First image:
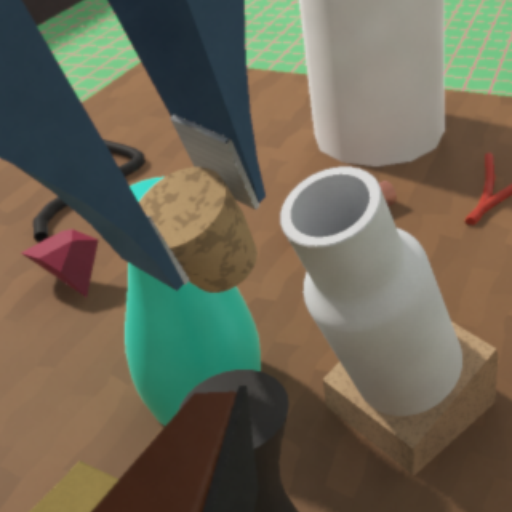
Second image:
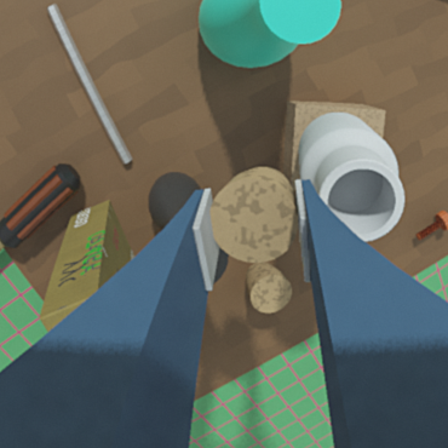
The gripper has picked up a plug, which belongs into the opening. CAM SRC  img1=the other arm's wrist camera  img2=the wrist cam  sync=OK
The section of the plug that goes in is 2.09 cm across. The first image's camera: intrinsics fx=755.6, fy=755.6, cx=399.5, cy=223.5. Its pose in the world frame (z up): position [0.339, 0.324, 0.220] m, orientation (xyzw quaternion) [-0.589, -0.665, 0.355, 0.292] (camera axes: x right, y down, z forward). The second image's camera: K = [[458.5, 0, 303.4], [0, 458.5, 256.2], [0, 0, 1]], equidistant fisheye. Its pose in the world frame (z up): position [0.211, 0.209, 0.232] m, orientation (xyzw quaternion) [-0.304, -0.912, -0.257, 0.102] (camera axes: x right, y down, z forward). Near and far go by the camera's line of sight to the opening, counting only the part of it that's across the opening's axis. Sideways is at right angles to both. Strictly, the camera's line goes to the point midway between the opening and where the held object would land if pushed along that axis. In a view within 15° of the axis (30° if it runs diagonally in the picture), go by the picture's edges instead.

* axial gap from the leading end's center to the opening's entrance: 7.6 mm

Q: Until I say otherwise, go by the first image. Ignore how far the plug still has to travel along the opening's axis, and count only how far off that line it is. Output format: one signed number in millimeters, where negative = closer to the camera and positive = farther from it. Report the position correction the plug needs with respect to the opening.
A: 7.4

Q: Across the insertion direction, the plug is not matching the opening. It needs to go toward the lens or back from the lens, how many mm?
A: Back from the lens, 7.4 mm.
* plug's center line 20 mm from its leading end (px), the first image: (183, 212)
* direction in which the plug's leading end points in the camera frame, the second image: [0.04, -0.43, 0.90]
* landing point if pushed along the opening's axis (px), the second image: (265, 187)

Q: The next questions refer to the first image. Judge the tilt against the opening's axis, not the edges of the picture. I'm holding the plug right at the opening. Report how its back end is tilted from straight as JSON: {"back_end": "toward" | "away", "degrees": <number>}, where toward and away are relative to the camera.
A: {"back_end": "toward", "degrees": 2.1}
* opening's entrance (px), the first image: (329, 204)
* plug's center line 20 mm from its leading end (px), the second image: (254, 218)
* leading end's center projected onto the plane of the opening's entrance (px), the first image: (237, 281)
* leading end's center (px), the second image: (263, 194)
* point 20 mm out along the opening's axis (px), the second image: (372, 224)
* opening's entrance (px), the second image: (362, 202)
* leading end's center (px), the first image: (224, 262)
